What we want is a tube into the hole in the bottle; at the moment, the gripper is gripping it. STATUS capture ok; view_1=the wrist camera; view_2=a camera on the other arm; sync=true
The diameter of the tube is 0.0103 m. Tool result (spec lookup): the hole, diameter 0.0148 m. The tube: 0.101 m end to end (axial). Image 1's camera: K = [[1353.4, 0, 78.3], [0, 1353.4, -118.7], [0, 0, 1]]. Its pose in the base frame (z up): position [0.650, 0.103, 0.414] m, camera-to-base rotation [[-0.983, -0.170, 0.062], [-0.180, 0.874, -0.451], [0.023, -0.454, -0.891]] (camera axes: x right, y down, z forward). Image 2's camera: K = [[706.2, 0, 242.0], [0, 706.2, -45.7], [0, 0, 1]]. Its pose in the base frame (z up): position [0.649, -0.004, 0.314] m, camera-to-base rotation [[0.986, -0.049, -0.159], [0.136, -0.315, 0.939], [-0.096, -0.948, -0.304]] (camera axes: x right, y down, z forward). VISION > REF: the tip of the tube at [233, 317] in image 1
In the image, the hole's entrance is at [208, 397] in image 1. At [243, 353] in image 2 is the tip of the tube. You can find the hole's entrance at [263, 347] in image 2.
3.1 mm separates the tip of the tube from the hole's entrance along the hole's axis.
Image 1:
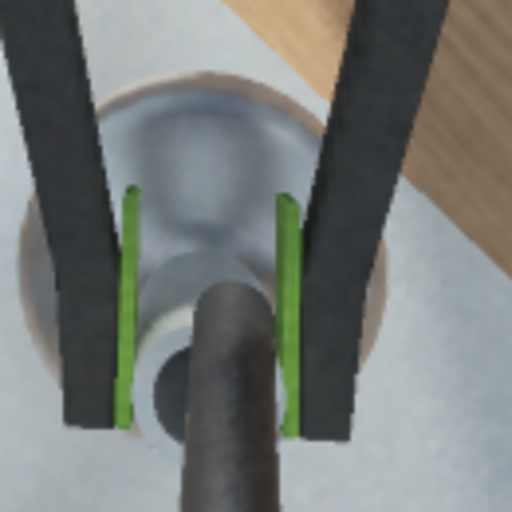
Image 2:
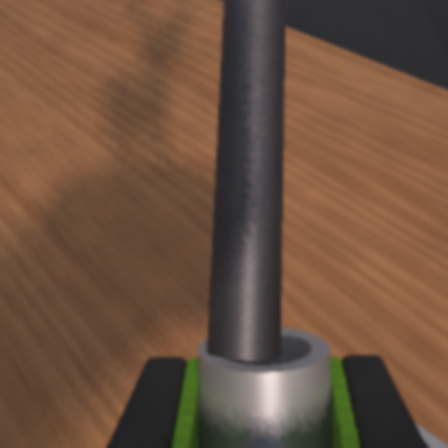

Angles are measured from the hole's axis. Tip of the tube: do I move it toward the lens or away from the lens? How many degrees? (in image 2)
Away from the lens, 9.6°

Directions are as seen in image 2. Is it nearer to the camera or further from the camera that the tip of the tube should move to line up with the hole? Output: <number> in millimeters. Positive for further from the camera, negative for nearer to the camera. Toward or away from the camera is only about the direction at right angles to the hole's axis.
+12

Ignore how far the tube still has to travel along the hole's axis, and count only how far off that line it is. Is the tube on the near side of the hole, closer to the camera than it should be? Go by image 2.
Yes

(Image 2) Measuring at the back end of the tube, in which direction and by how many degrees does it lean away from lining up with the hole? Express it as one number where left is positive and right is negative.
-2.9°
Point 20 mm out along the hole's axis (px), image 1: [213, 468]
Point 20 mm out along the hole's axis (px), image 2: [260, 211]
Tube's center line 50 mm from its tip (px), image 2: [254, 6]
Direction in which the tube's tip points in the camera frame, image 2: [-0.04, 0.93, -0.36]
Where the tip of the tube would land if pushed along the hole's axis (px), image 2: [244, 378]
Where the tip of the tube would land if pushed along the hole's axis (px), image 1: [232, 309]

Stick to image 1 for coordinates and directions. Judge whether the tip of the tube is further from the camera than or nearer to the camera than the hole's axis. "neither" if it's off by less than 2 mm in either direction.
Nearer

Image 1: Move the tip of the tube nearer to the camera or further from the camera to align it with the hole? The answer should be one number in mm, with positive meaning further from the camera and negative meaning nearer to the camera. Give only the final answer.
+12
